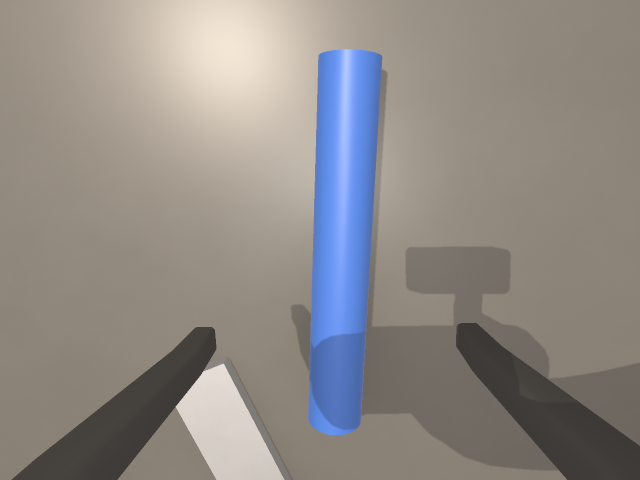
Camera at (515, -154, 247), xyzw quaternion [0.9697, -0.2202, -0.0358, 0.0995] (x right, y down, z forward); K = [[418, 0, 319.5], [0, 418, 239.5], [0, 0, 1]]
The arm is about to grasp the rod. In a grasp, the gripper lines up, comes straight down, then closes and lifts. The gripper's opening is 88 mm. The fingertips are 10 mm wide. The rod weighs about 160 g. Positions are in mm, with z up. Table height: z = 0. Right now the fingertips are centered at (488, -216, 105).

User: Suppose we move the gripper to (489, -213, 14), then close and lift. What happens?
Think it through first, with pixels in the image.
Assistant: Open fingertips: (257, 266) and (410, 263)
Their height above the table: 14 mm
Way in: clear.
The fingers overlap it by 19 mm from their tips.
Width at the pads: 32 mm
Once gripped, the pads press on it head-on.
Weight: about 160 g
Center of mass: (341, 253), 7 mm horizontally from the middle of where it's gripped
The pads can hold that.
Answer: It's held firmly, and lifts cleanly.
